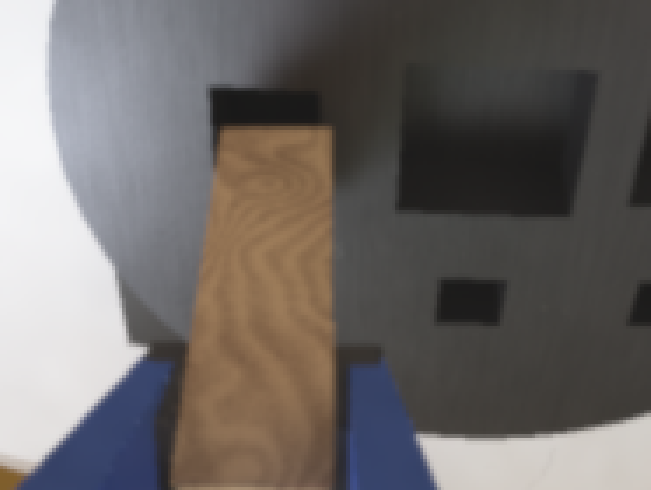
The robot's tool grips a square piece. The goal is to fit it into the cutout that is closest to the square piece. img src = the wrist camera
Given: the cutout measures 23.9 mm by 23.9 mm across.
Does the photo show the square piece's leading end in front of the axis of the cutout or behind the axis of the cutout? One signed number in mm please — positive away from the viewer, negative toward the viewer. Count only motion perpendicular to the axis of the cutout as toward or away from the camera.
5.4
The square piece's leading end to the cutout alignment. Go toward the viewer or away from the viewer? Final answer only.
toward
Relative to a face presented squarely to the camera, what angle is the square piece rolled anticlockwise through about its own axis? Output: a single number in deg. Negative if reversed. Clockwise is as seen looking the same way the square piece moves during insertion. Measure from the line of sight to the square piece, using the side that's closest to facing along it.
4.7
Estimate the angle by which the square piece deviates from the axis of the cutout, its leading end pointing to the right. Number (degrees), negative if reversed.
-4.6
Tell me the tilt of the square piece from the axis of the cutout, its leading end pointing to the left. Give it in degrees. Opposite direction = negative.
4.6
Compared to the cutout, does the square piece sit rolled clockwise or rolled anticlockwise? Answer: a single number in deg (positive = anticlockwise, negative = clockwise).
0.7
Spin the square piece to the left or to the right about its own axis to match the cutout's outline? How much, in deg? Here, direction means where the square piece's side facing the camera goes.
right, 0.7°
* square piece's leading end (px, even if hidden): [278, 168]
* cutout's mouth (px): [264, 133]
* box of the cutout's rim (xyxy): [208, 84, 319, 179]
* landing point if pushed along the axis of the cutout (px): [281, 156]
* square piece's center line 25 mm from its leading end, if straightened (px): [262, 247]
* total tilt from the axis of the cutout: 4.8°
